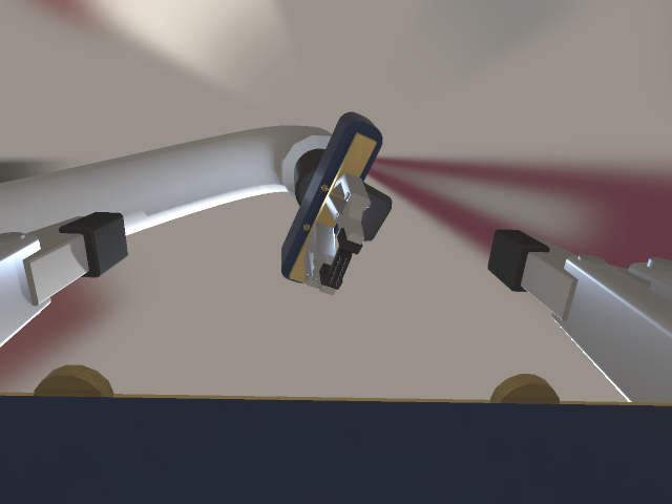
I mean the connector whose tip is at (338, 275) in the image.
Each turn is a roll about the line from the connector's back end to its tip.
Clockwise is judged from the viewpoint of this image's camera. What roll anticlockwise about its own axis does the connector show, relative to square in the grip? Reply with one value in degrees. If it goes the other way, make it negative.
5.2

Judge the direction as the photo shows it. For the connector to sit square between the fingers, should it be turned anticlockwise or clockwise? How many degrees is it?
5.2° clockwise

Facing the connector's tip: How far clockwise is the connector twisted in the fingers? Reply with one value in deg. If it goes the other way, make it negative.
-5.2
